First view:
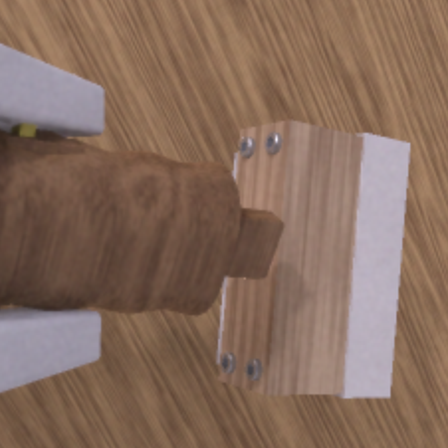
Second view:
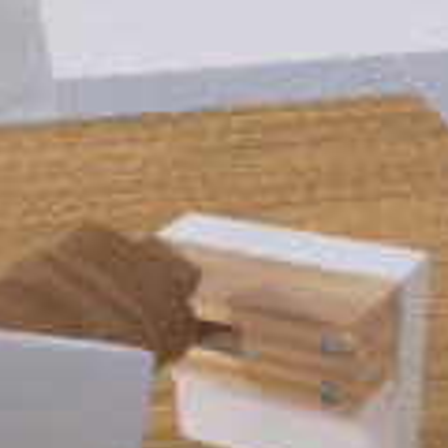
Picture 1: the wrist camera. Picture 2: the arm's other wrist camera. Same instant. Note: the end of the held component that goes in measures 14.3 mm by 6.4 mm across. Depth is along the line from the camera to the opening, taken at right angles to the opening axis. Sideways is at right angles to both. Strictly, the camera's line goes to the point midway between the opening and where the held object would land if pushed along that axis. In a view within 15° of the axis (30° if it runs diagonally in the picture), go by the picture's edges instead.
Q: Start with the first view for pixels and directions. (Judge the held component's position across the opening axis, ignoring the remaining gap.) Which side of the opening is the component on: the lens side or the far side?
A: the lens side

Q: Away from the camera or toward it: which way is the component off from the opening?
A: toward

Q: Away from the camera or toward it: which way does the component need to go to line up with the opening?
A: away

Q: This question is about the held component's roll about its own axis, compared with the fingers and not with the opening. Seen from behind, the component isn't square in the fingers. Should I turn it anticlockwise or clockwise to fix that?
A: anticlockwise

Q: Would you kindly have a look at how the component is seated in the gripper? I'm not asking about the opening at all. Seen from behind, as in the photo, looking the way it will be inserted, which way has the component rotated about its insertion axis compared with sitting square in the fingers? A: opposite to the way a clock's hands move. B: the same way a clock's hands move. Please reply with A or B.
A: B

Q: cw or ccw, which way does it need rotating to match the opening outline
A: ccw

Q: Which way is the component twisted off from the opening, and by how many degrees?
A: Clockwise, 26°
